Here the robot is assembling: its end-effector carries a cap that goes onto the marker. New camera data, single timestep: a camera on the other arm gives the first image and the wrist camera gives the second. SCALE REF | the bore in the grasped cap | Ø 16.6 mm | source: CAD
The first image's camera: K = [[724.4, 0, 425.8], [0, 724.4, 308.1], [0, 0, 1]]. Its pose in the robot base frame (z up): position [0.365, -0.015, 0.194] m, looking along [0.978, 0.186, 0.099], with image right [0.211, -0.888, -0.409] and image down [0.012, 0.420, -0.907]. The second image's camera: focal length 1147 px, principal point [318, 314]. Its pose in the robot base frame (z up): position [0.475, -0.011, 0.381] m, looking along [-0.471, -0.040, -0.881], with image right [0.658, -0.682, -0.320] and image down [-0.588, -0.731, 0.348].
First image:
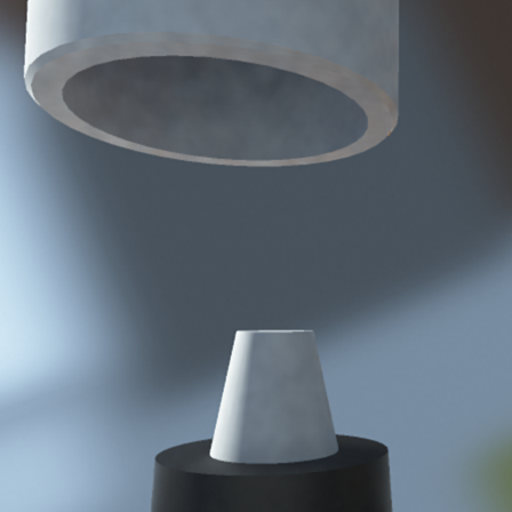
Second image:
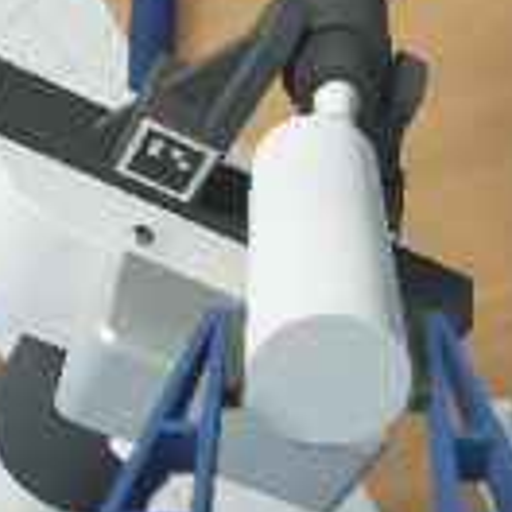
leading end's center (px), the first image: [223, 118]
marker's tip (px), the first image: [275, 331]
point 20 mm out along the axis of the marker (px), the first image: [276, 9]
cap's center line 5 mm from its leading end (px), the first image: [225, 34]
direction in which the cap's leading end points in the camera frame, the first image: [0.00, 1.00, -0.09]
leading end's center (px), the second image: [314, 172]
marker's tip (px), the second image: [337, 123]
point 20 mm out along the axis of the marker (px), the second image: [338, 188]
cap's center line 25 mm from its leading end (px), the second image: [320, 255]
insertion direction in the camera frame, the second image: [0.01, -0.62, 0.78]
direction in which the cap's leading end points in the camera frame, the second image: [-0.03, -0.57, 0.82]
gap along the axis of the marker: 12.2 mm
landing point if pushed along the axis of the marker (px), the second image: [315, 133]
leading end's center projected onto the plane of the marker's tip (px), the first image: [222, 332]
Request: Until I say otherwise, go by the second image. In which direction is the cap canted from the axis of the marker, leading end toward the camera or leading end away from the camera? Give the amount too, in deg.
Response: away, 4°
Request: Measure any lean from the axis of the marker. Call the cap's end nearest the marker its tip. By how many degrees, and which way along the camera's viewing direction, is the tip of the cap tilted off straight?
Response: 4° away from the camera
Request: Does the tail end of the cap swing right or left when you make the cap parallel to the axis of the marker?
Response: left
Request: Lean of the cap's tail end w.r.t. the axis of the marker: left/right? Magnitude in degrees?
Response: right, 2°
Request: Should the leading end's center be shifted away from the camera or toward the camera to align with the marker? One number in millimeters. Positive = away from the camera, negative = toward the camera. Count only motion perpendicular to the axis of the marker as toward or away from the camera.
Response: -1.9
